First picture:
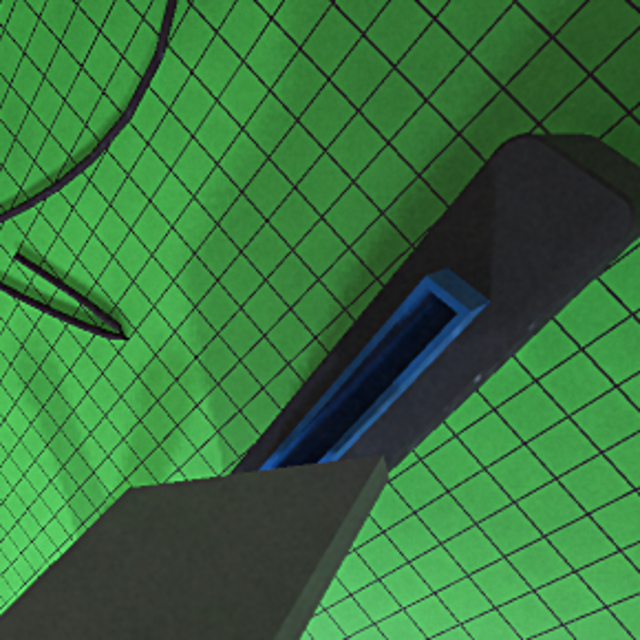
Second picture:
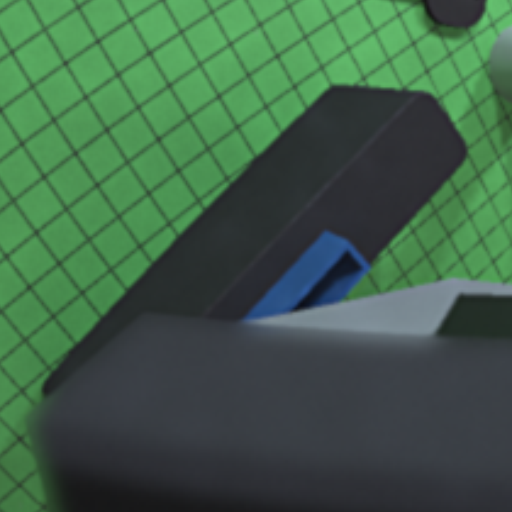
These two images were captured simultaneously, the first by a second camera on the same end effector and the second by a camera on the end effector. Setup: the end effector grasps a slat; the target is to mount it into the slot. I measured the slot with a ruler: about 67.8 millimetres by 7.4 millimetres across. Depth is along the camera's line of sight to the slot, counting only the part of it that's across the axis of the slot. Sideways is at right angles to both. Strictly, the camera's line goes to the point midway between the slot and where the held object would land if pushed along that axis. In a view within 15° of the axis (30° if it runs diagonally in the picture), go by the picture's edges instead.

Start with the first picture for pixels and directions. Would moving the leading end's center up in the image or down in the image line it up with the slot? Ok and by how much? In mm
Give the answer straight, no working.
0.2 mm up

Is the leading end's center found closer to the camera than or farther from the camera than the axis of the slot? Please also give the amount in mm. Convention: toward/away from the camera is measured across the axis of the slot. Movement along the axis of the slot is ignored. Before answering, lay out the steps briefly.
The first picture: leading end at (243, 482), slot at (325, 429)
The second picture: leading end at (344, 312), slot at (266, 356)
Let g be the gap along the axis, d the offset away from the first picture's camera, and s the offset downward in the first picture
s ≈ 0.2 mm
In the first picture it looks 21.8 mm out along the axis: 0.47 g + 0.89 d = 21.8
In the second picture it looks -21.4 mm across the axis (down is positive): -0.96 d - 0.26 s = -21.4
Solving: g = 4.3 mm, d = 22.2 mm
Final answer: 22.2 mm farther

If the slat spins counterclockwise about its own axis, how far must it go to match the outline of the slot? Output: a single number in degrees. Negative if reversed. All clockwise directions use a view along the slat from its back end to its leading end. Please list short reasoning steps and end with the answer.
Across its leading end, its midline runs from (239, 472) to (246, 492)
Matched to the slot, that would run from (233, 475) to (252, 490)
So it's rolled about 38° clockwise
Final answer: +38

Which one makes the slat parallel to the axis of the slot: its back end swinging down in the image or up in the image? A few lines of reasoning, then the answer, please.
Leading end at (243, 482)
50 mm back along its center line: (138, 611)
If it were straight, that would be at (112, 566)
The difference has a component of 52.4 px down in the image
At about 5.28 px/mm, that's 52.4 / 5.28 = 9.9 mm
Its back end leans asin(9.9 / 50) = 11° that way, so its leading end points up in the image
Final answer: up
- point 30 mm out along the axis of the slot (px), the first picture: (259, 471)
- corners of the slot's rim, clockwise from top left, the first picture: (426, 287), (458, 313), (250, 534), (229, 513)
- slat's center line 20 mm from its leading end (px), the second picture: (380, 321)
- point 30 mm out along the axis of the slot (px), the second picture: (320, 403)
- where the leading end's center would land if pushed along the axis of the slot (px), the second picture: (335, 307)
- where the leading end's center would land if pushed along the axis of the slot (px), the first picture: (252, 476)
